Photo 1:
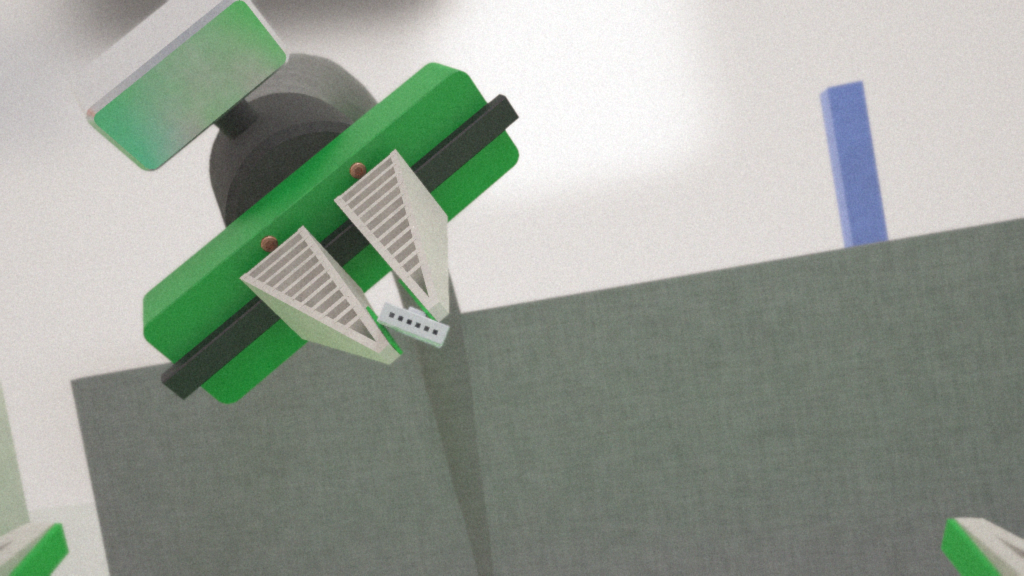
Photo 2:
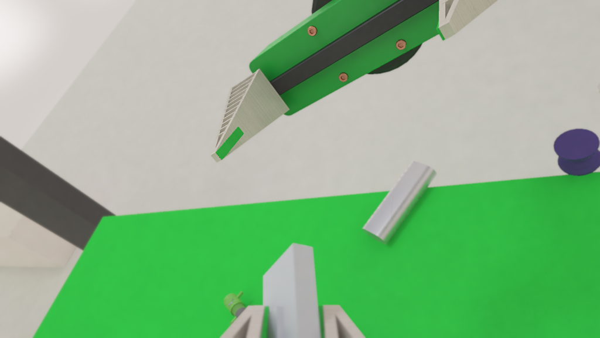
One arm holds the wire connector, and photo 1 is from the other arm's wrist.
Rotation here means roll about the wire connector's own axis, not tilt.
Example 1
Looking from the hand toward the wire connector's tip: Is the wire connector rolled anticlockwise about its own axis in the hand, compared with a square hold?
no
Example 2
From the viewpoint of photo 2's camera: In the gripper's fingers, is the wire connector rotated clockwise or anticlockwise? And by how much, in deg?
28° clockwise
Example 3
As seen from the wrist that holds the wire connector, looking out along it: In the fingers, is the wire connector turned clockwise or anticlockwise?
clockwise
